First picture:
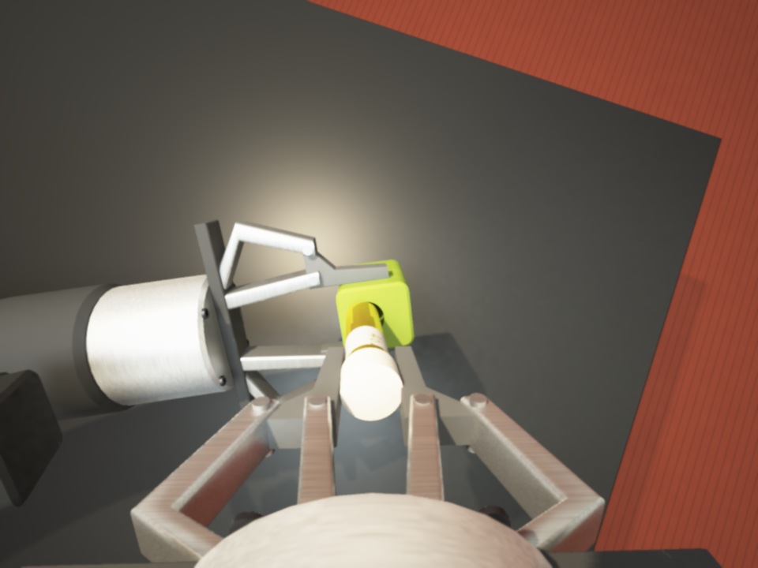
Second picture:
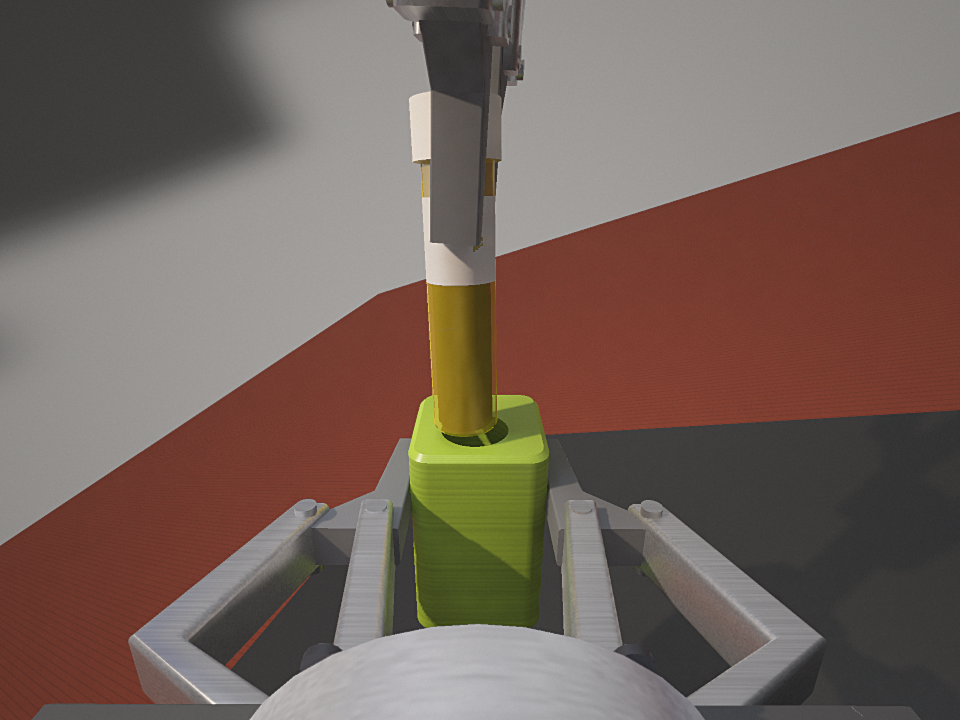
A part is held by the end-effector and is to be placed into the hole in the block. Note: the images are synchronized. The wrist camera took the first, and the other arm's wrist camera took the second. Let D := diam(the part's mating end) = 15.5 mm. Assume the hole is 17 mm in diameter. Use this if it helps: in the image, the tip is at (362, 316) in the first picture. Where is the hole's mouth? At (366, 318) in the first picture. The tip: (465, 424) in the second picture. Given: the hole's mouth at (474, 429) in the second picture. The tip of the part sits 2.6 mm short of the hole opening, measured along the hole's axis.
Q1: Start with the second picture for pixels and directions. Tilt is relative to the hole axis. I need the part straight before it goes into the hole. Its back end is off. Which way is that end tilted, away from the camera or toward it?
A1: Away from the camera.

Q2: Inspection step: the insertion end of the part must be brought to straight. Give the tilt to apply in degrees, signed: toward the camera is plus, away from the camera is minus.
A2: -4°

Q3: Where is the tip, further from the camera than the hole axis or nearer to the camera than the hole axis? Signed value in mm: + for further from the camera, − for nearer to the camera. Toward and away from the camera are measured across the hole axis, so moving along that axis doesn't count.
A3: -2.0

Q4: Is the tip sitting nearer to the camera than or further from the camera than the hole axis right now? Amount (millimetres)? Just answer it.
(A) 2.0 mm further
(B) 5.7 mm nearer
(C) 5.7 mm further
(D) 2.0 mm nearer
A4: D

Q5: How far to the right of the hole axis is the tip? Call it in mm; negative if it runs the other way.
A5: -2.2

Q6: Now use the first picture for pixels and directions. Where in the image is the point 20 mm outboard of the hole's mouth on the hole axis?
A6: (366, 334)

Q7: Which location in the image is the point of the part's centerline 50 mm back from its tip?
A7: (367, 361)

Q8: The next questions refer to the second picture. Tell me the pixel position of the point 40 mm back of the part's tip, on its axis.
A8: (460, 259)

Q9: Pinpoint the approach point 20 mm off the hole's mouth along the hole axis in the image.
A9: (474, 355)

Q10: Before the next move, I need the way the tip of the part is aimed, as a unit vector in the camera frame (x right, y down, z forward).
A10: [0.02, 0.95, 0.30]

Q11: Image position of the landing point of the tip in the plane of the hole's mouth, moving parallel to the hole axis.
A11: (465, 433)

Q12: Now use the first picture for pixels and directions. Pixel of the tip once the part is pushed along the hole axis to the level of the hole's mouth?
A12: (362, 314)

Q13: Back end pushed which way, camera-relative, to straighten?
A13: Away from the camera.
